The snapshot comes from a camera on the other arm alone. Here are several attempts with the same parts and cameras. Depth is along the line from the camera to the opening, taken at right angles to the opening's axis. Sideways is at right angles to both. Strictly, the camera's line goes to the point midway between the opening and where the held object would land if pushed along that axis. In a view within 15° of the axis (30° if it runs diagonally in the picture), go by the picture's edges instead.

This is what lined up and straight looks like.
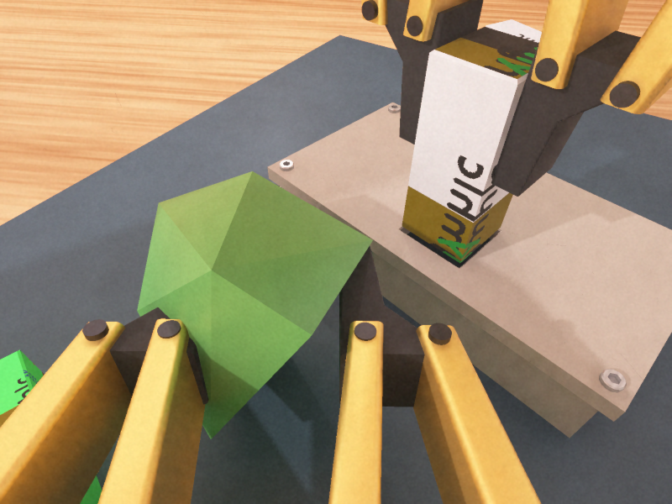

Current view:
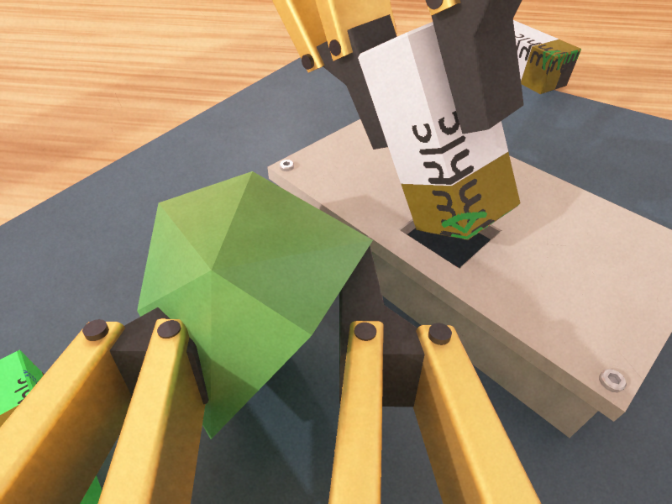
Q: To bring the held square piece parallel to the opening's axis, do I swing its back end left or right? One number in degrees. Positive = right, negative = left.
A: 29
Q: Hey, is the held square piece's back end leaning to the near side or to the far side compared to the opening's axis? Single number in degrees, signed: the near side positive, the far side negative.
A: -14
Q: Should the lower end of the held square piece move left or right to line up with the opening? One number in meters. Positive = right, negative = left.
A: -0.0042
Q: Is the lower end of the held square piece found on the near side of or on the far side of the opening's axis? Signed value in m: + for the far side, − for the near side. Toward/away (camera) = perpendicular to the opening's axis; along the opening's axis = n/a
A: -0.0007
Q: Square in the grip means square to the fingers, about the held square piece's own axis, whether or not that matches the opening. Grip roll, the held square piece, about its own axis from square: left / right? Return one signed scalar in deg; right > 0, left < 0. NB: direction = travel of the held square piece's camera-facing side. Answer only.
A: -11
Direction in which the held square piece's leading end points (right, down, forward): [0.37, 0.86, 0.35]

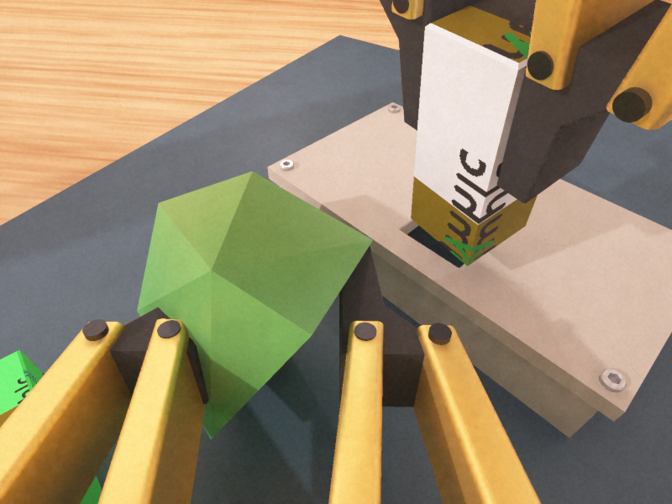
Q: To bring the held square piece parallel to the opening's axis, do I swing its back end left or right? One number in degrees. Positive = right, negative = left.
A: 3
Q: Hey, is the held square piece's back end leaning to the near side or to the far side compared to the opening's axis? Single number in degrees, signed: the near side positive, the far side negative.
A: 6
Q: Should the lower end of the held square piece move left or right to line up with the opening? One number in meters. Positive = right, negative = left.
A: -0.0043
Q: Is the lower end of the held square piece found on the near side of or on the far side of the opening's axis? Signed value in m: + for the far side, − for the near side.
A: -0.0098
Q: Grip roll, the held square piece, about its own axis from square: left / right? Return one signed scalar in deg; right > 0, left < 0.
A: 0
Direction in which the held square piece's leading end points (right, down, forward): [0.09, 0.62, 0.78]

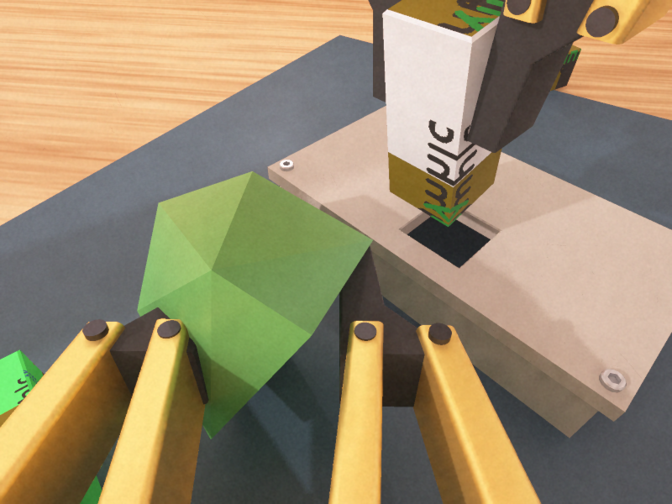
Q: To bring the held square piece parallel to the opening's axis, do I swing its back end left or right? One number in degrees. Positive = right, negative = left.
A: 5
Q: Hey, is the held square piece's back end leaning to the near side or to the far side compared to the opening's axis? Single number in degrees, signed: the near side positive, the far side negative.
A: 9
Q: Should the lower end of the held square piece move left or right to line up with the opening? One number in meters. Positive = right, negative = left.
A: 0.0062
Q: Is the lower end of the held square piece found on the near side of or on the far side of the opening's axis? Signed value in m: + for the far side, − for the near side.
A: 0.0037
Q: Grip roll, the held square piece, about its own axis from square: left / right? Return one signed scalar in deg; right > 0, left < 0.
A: 0
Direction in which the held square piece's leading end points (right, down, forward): [0.13, 0.59, 0.80]

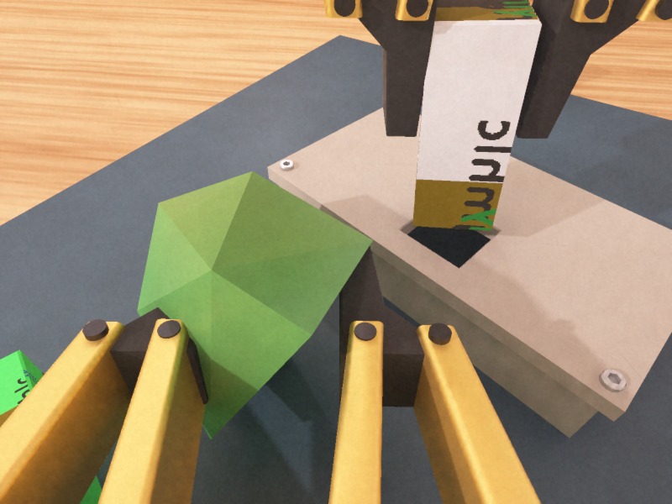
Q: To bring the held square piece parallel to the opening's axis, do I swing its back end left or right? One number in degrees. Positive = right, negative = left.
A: 5
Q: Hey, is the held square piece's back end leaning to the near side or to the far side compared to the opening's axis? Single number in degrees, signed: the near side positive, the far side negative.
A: -2
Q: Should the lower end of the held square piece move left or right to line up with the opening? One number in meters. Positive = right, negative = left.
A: 0.0018
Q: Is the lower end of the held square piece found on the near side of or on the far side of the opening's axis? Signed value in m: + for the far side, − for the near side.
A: 0.0010
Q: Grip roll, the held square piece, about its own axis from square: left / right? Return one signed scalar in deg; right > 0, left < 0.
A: -9
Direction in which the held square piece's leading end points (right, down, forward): [0.06, 0.73, 0.68]
